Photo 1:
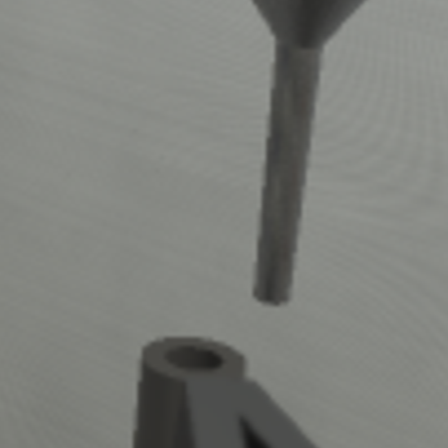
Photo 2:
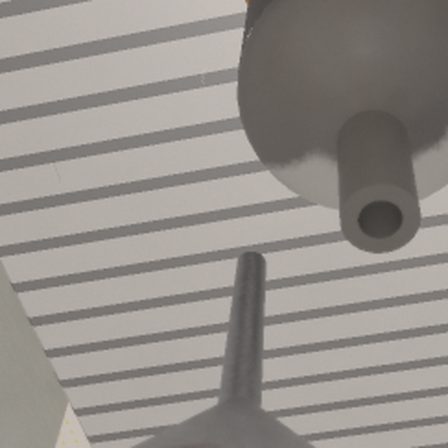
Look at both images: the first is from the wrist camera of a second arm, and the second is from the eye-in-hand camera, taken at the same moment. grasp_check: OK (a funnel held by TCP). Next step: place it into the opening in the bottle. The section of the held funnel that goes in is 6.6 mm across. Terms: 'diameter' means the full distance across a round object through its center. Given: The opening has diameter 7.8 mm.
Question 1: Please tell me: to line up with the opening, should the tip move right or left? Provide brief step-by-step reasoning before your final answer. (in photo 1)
Tip at (271, 297), opening at (194, 358)
Gap along the axis ≈ 1.0 mm
Pushed straight in, it lands at (270, 303)
Its miss has a component of 70.3 px right
Scale that way ≈ 7.29 px/mm
Offset = 70.3 / 7.29 = 9.6 mm
Final answer: left

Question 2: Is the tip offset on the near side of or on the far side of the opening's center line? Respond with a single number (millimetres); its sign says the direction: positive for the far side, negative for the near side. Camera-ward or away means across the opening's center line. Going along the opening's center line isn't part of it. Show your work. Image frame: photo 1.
Photo 1: tip at (271, 297), opening at (194, 358)
Photo 2: tip at (251, 263), opening at (380, 219)
Let g be the gap along the axis, d the offset away from photo 1's camera, and s the offset to the right in photo 1
s ≈ 9.6 mm
In photo 1 it looks 9.9 mm out along the axis: 0.91 g + 0.41 d - 0.01 s = 9.9
In photo 2 it looks -23.7 mm across the axis (right is positive): -0.8 d - 0.59 s = -23.7
Solving: g = 0.8 mm, d = 22.5 mm
Final answer: 22.5

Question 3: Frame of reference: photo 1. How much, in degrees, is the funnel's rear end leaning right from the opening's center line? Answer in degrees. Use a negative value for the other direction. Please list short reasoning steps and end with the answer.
Tip at (271, 297)
30 mm back along its center line: (293, 98)
If it were straight, that would be at (293, 98)
The difference has a component of 0.0 px left
At about 7.27 px/mm, that's 0.0 / 7.27 = 0.0 mm
Its rear end leans asin(0.0 / 30) = 0° that way
Final answer: 0

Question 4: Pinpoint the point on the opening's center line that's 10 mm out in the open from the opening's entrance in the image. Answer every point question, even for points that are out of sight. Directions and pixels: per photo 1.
(201, 289)

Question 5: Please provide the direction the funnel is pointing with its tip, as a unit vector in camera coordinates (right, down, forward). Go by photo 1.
[-0.06, 0.96, 0.28]

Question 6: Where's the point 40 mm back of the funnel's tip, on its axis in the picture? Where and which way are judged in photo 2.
(238, 422)

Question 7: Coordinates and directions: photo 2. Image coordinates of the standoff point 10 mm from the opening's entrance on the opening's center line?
(383, 252)

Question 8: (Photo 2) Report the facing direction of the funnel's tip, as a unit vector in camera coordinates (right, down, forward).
[0.00, -0.64, 0.77]

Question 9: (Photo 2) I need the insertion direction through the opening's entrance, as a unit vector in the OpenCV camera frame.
[0.00, -0.64, 0.77]

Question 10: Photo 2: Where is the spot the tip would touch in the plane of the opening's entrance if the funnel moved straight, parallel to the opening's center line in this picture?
(252, 260)
